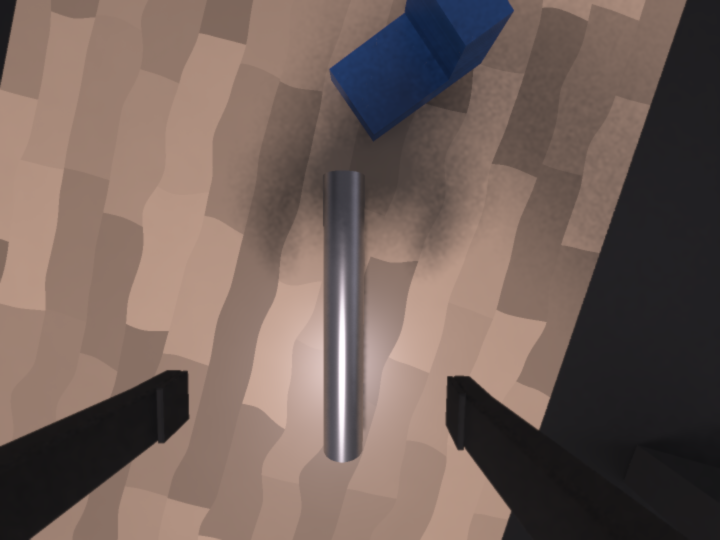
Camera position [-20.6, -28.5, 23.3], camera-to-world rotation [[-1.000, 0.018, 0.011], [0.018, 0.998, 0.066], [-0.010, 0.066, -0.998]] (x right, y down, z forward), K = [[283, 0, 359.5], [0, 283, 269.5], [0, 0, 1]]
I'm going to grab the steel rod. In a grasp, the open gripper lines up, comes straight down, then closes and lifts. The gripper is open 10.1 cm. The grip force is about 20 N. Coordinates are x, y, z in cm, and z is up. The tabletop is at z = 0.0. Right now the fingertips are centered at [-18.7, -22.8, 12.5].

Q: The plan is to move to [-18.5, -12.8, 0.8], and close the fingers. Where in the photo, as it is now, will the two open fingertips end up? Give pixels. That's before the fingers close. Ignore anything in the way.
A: [279, 440] and [401, 443]

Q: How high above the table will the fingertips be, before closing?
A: 0.8 cm

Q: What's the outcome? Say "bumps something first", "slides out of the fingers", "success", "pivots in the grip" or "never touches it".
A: pivots in the grip

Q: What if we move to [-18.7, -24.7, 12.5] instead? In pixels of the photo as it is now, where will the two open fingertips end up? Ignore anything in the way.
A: [186, 347] and [445, 352]

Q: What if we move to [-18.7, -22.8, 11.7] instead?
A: [201, 385] and [440, 390]

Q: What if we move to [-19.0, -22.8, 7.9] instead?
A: [245, 353] and [427, 356]

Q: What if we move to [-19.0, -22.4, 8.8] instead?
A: [237, 367] and [430, 371]

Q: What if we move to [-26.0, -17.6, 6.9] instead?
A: [372, 431] and [541, 434]
